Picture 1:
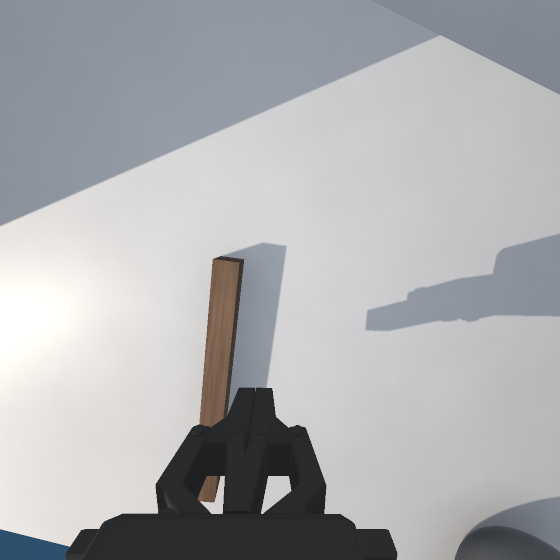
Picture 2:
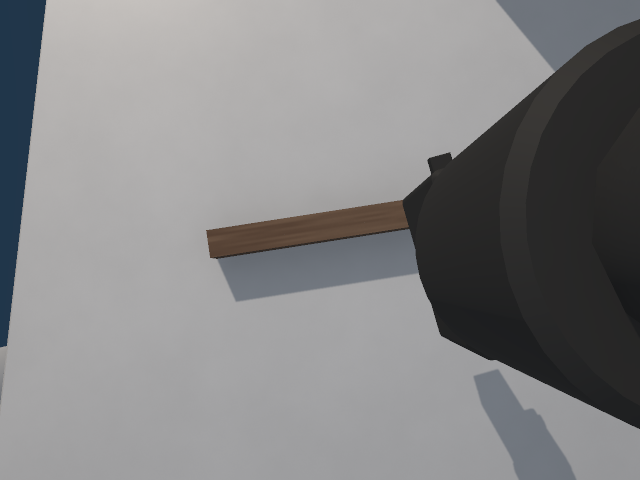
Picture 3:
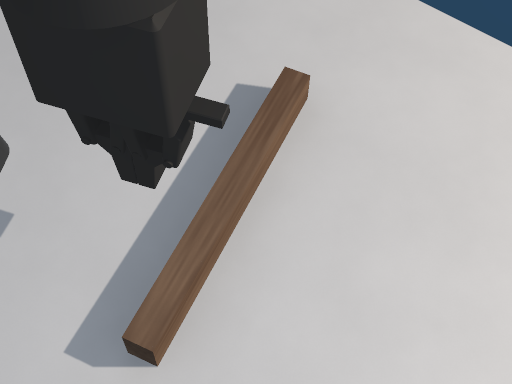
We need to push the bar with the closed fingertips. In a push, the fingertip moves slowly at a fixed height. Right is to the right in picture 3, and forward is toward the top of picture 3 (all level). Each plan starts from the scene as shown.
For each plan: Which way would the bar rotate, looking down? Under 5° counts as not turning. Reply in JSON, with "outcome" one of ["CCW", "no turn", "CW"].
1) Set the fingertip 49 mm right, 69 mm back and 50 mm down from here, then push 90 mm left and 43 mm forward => {"outcome": "CW"}
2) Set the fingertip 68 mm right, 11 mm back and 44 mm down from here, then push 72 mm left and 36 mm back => {"outcome": "CW"}
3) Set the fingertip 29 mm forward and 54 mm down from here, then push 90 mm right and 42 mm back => {"outcome": "CCW"}
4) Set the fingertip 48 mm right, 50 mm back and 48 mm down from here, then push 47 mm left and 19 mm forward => {"outcome": "CW"}
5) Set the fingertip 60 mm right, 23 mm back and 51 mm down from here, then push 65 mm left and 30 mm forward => {"outcome": "CW"}
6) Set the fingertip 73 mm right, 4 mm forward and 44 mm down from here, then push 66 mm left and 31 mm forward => {"outcome": "CCW"}
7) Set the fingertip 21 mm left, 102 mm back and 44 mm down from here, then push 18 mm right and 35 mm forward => {"outcome": "no turn"}
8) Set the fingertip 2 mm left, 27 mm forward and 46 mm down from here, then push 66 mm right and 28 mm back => {"outcome": "CCW"}
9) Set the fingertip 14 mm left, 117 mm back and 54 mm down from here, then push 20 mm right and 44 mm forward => {"outcome": "no turn"}
